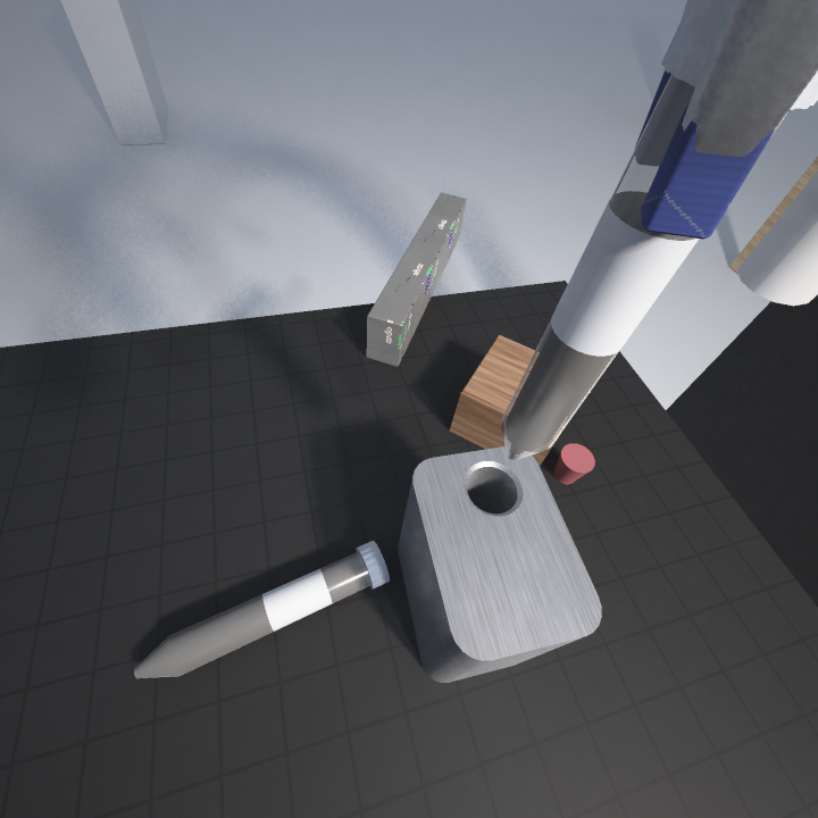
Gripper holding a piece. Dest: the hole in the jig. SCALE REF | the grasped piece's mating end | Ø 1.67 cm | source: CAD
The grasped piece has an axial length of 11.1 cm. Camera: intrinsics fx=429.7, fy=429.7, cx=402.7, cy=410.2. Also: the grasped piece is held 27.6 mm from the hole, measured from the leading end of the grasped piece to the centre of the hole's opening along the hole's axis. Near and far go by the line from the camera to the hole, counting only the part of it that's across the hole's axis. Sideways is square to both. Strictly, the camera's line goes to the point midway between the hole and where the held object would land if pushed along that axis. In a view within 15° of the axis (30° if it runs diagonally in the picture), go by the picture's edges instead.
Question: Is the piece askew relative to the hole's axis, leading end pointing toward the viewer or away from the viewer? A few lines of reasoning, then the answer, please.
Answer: If it were straight, the piece would be seen about 36° from end-on
It's seen about 37° from end-on
Its back end leans 37 - 36 = 1° away from the viewer, so its leading end points toward the viewer
Final answer: toward
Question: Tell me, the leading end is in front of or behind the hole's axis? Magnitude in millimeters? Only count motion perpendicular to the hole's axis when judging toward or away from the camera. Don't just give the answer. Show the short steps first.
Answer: Leading end at (512, 454), hole at (493, 487)
Gap along the axis ≈ 27.6 mm
Pushed straight in, it lands at (492, 491)
Its miss has a component of 3.7 px toward the viewer
Scale that way ≈ 2.25 px/mm
Offset = 3.7 / 2.25 = 1.6 mm
Final answer: 1.6 mm in front
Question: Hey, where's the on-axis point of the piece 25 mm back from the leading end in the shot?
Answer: (540, 408)
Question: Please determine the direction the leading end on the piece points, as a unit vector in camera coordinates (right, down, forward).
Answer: [-0.11, 0.60, 0.79]
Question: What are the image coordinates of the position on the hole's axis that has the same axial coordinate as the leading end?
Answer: (513, 450)
